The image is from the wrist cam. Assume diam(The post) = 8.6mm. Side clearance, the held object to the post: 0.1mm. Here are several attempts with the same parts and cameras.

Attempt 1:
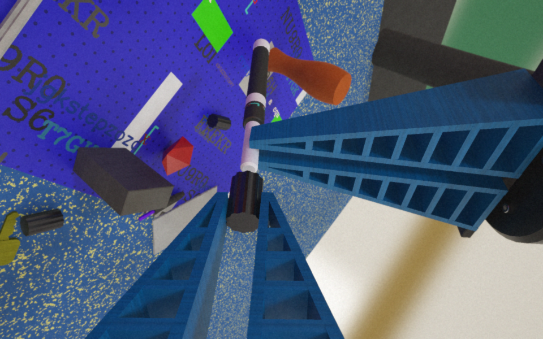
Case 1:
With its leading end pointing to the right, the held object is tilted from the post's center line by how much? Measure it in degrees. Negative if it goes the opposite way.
0.0
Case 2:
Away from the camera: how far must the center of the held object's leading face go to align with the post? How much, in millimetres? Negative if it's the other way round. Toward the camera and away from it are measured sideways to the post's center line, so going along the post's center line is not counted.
0.0
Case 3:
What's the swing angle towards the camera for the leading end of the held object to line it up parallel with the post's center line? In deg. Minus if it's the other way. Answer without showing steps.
+0.1
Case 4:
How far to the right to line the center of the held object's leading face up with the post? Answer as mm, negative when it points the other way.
0.0

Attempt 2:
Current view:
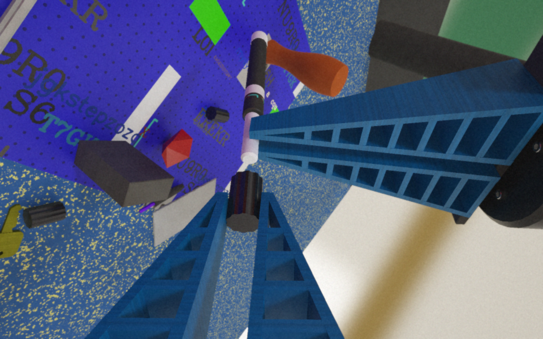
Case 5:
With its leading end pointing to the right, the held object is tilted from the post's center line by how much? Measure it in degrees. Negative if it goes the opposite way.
0.0
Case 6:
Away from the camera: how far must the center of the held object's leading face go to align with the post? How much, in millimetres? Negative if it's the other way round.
0.0
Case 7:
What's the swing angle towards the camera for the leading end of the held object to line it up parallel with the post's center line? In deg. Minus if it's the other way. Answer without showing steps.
-0.3
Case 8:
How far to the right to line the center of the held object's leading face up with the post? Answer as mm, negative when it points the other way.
+0.1

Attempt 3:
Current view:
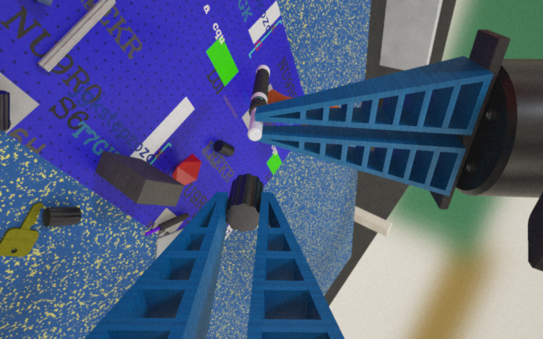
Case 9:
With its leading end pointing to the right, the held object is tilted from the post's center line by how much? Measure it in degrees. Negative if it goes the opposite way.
+0.6
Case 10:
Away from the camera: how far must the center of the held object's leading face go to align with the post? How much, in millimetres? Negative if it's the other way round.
-2.7
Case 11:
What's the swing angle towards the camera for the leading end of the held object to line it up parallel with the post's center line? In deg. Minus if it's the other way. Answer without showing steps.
+2.2

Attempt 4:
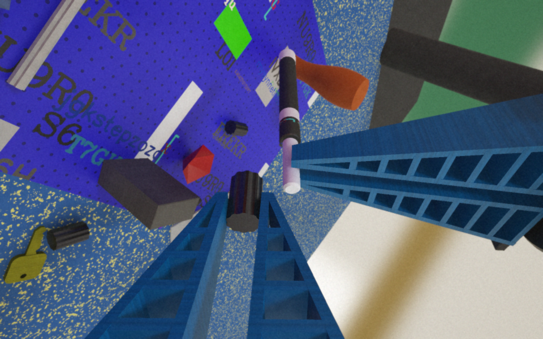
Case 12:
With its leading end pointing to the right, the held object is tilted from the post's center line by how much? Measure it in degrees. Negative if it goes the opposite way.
0.0
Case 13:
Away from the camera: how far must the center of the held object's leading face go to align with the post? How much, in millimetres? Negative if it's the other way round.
+6.2
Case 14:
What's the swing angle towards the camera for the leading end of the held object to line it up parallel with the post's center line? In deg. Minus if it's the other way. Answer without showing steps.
0.0
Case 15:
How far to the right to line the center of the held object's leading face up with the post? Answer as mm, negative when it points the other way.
+21.5

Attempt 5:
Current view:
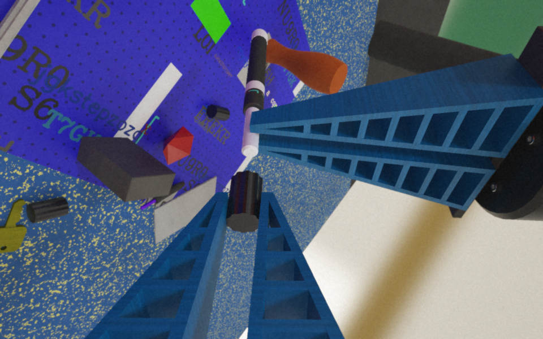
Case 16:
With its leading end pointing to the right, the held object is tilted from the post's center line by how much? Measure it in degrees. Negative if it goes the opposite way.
0.0
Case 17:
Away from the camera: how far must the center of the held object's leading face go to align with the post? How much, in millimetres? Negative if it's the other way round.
0.0
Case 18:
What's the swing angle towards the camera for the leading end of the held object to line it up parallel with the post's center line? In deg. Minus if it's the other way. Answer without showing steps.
0.0
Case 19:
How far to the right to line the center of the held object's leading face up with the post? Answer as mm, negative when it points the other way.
0.0

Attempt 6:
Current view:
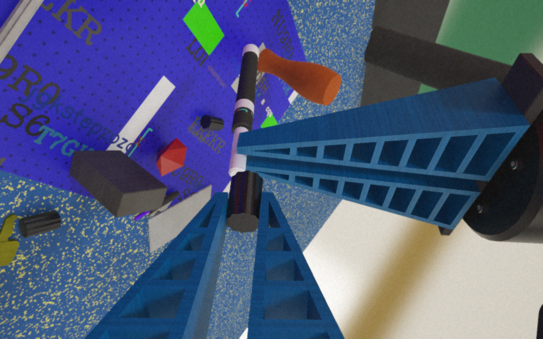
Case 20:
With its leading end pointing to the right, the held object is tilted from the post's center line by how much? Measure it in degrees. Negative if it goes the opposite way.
0.0
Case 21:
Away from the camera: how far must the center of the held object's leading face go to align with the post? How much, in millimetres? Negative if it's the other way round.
+9.2
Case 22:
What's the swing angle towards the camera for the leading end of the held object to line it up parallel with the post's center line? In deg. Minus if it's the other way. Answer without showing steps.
0.0
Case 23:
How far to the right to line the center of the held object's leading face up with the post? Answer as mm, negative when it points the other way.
-5.5

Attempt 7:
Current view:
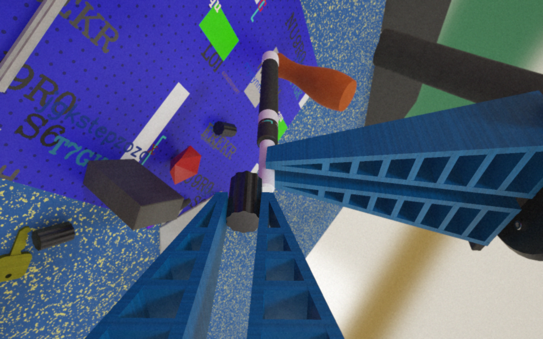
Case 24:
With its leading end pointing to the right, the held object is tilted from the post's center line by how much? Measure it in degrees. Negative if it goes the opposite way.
-0.7
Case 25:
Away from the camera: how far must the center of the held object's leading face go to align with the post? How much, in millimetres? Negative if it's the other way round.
+7.3
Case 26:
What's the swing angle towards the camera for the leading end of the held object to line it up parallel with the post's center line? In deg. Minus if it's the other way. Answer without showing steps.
+3.3
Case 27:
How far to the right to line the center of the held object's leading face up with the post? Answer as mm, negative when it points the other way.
+9.5

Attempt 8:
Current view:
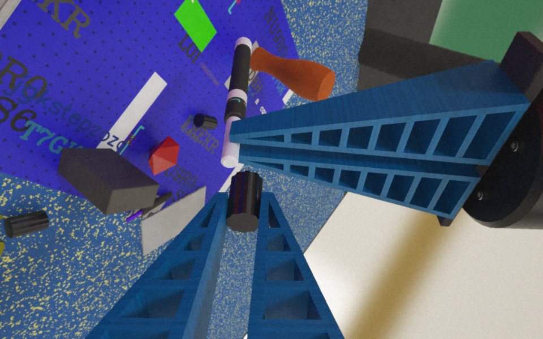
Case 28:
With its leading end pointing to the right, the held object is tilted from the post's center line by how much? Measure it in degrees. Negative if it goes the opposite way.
+0.9
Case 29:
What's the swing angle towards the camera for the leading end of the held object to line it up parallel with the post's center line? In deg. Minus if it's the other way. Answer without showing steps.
-1.4
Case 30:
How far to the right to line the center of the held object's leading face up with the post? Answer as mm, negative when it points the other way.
-9.4
